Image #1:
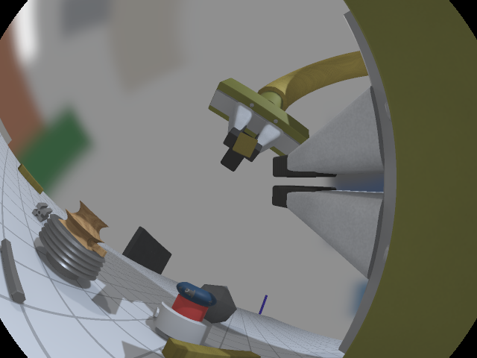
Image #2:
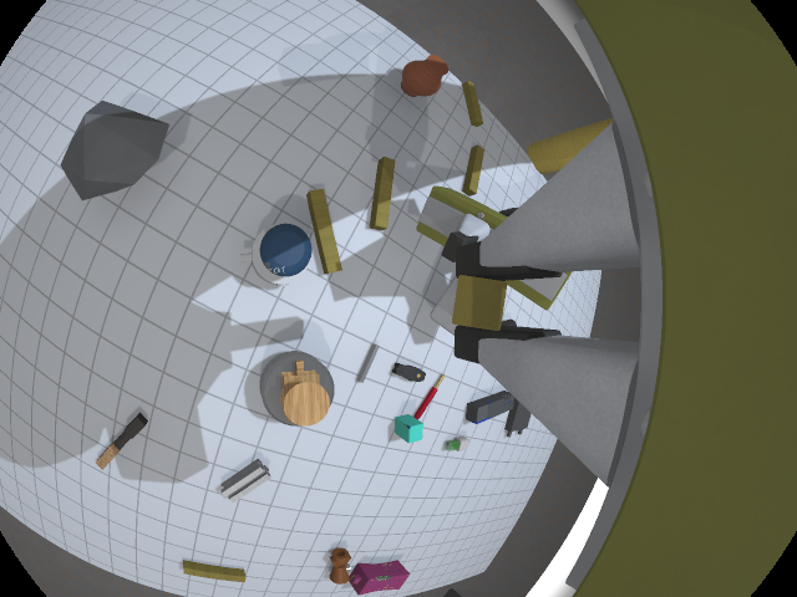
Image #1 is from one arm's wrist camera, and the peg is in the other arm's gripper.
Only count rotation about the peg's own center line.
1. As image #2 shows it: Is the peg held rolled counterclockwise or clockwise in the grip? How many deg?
clockwise, 8°

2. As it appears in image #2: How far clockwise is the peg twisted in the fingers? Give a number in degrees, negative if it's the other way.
8

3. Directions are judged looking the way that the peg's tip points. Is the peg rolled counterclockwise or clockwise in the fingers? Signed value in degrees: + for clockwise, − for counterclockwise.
8
